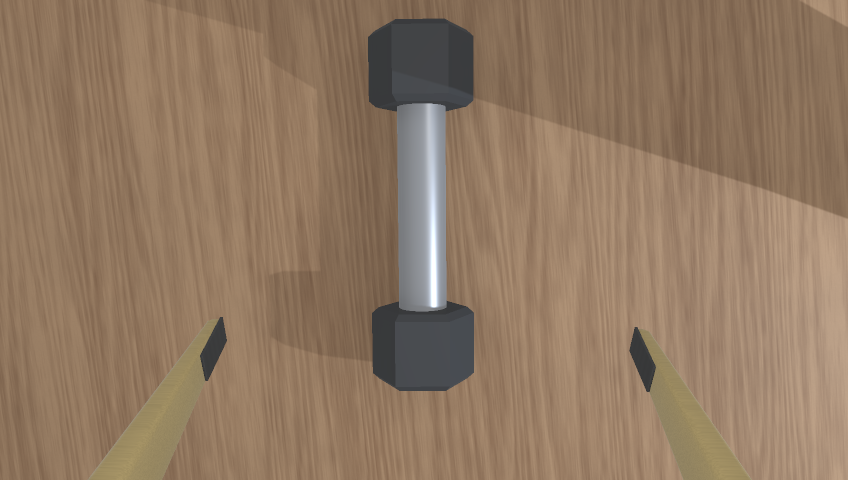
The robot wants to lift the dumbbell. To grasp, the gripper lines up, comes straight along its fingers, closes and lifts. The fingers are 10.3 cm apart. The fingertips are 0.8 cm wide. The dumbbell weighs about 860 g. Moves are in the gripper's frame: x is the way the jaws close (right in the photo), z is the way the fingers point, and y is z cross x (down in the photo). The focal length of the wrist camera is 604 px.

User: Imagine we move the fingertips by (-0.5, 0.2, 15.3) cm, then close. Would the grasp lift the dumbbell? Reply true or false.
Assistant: false
